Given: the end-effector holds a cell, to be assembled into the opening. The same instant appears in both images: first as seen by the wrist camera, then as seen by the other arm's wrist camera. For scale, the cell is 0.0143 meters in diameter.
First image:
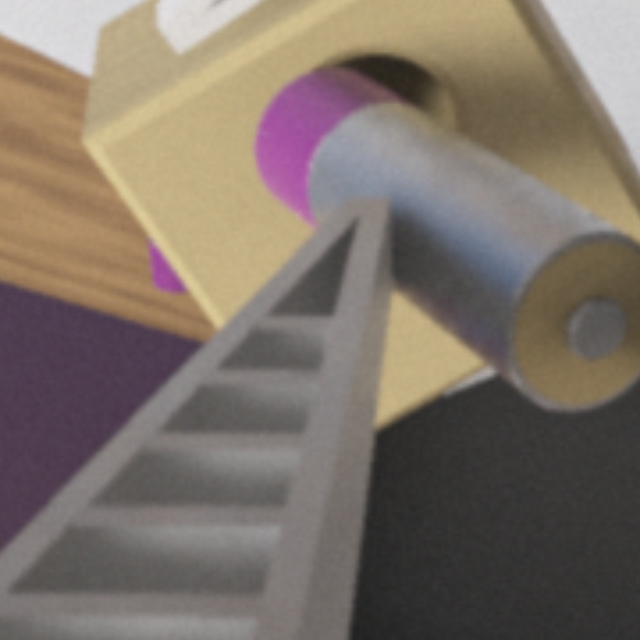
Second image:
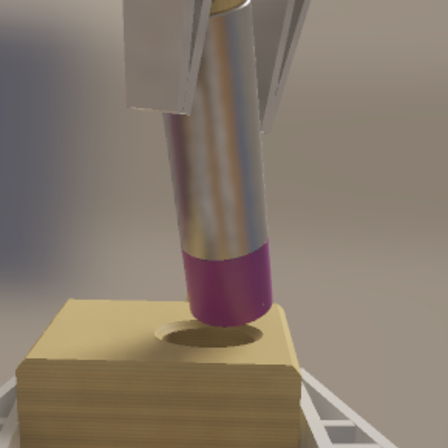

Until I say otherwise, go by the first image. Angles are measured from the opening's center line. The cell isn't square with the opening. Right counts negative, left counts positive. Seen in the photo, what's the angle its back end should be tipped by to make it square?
21°
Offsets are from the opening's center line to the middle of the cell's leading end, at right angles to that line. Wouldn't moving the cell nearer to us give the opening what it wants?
No
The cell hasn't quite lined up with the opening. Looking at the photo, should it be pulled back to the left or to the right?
It should be pulled back to the right.
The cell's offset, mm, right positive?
-5 mm
